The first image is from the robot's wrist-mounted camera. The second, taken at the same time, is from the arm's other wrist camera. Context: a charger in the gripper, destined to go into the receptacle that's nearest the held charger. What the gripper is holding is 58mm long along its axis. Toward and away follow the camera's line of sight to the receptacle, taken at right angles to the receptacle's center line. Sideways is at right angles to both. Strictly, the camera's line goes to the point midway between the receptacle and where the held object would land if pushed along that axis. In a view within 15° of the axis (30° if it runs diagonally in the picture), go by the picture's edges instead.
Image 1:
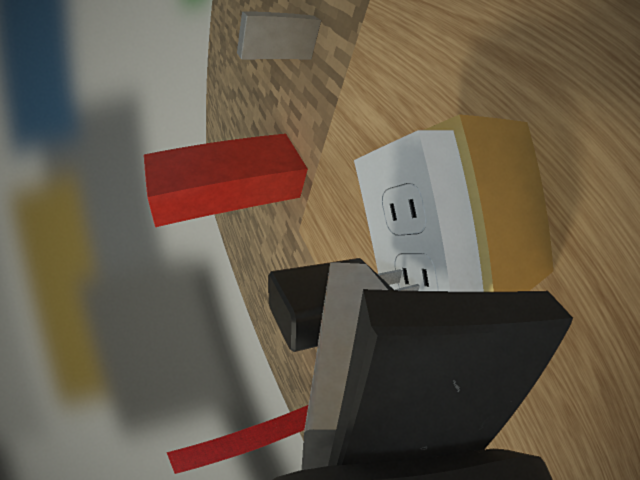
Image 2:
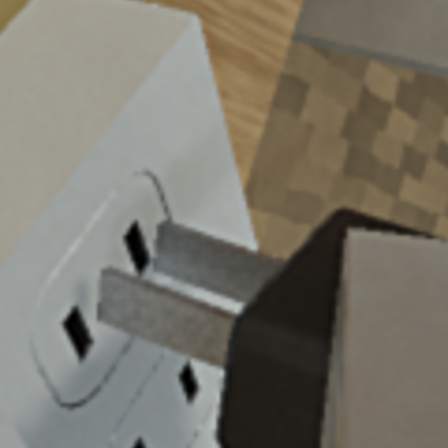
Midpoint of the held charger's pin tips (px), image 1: (409, 283)
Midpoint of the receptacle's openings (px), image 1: (415, 276)
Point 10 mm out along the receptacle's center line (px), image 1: (397, 283)
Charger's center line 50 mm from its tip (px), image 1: (300, 306)
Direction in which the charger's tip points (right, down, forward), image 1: [0.92, -0.11, 0.39]
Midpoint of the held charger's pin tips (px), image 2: (129, 267)
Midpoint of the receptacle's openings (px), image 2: (108, 290)
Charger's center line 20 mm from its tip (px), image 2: (294, 327)
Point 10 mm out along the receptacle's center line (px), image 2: (183, 318)
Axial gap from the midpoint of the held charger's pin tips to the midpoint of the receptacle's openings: 2.0 mm
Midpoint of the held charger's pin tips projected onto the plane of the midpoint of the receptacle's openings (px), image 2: (114, 262)
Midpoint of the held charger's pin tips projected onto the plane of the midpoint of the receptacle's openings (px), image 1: (412, 281)
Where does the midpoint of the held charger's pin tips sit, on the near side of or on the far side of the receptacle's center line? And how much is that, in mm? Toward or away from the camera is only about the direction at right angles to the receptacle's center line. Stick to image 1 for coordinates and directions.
Far side, 3.0 mm
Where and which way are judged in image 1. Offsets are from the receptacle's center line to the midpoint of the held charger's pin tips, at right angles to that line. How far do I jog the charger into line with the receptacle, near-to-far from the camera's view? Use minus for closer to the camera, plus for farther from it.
-3.0 mm
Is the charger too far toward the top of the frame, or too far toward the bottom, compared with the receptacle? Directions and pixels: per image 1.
Too far toward the bottom
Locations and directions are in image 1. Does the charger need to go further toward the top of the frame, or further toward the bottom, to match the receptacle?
Further toward the top
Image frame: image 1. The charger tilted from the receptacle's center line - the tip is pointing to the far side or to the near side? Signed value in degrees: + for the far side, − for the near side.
-1
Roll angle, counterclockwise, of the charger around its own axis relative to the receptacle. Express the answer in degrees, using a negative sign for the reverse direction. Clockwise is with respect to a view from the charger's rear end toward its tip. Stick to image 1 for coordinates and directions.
-26
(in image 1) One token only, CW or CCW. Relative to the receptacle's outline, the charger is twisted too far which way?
CW
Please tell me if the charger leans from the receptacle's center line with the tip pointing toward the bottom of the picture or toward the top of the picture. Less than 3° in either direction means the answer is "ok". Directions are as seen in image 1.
Down
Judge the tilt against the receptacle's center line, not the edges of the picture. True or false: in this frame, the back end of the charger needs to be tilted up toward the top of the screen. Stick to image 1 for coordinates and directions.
False
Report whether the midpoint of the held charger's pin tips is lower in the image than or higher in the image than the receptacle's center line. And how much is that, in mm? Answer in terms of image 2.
Higher, 3.2 mm
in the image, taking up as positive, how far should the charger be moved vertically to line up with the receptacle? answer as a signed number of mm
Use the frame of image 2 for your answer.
-3.2 mm
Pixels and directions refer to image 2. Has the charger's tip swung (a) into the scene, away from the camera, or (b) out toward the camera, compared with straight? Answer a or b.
b
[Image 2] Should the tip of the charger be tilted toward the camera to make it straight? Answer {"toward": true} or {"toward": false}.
{"toward": false}
